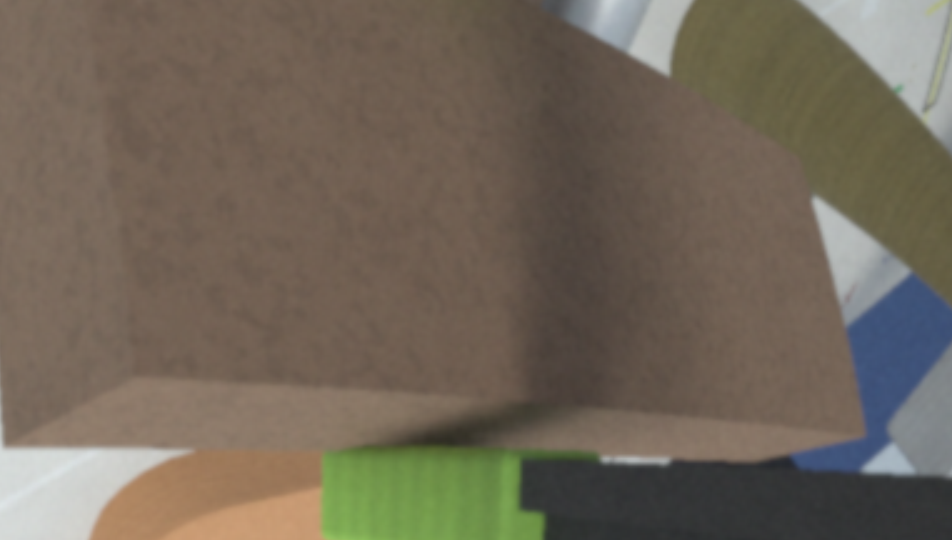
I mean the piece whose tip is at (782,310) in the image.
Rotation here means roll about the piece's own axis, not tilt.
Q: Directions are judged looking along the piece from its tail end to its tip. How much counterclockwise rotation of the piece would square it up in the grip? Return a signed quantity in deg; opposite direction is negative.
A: -12
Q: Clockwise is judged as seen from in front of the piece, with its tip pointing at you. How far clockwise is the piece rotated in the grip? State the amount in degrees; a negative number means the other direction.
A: 12
